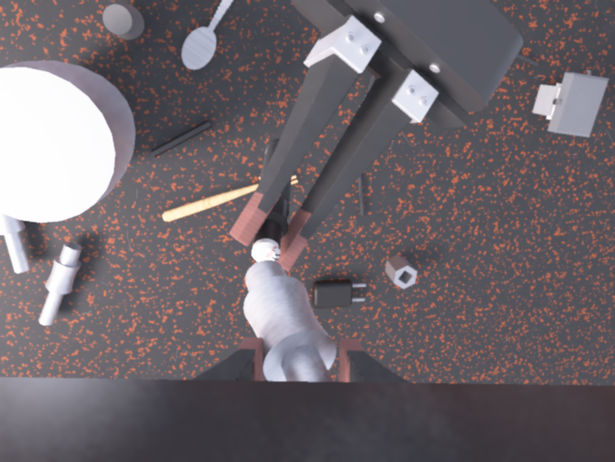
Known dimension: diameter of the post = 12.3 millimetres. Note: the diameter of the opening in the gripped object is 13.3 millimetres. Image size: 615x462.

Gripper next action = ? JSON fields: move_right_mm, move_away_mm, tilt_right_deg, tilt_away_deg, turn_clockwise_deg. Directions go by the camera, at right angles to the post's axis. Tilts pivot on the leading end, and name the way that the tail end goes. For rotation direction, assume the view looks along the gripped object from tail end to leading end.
{"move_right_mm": -0.8, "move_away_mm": -2.3, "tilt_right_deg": -18, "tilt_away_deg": 4, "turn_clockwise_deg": 0}
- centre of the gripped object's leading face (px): (264, 276)
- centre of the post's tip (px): (265, 256)
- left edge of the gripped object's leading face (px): (245, 277)
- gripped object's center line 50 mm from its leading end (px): (300, 360)
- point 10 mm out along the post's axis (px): (263, 270)
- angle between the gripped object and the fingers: 34.9 deg
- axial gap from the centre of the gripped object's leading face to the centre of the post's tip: 1.1 cm
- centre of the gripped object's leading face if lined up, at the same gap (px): (263, 271)
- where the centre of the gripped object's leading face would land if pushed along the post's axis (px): (266, 260)
